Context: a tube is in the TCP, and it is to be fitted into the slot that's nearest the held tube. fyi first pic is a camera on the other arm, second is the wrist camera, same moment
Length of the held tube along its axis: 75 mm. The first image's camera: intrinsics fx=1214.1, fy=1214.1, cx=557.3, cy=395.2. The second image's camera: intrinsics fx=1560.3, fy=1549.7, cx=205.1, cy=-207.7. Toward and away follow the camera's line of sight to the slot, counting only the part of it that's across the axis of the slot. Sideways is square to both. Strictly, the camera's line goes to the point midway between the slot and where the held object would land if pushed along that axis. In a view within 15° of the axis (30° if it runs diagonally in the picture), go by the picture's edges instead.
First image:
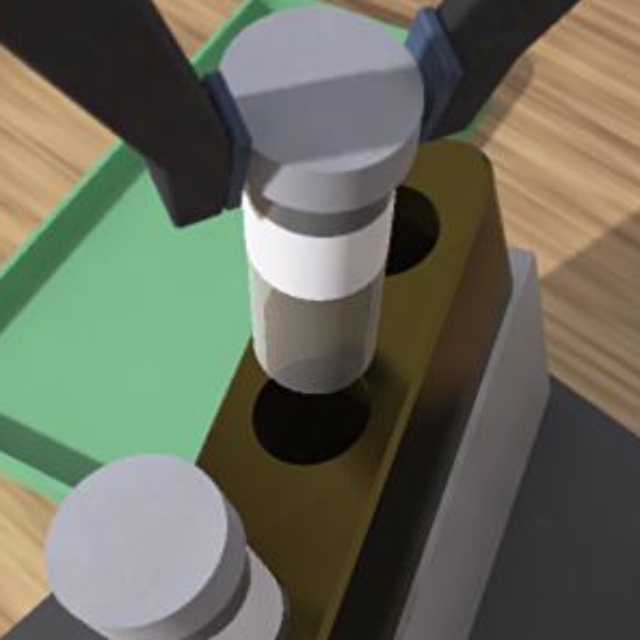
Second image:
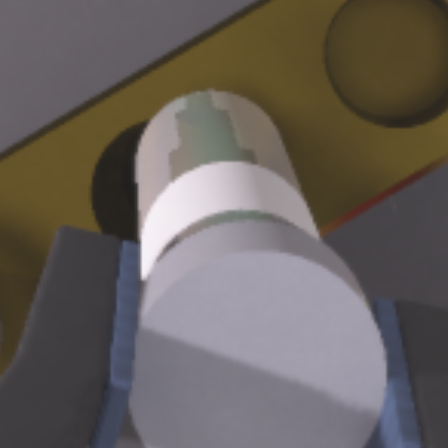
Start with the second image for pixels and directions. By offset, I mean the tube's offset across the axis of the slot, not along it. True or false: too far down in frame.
False
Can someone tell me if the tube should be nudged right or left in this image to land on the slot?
It should be nudged left.
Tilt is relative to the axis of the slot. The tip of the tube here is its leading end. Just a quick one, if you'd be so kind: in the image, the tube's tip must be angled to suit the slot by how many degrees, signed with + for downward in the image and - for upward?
+12°
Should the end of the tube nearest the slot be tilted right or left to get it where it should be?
right
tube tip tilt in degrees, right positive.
-9
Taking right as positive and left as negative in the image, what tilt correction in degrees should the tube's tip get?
9°
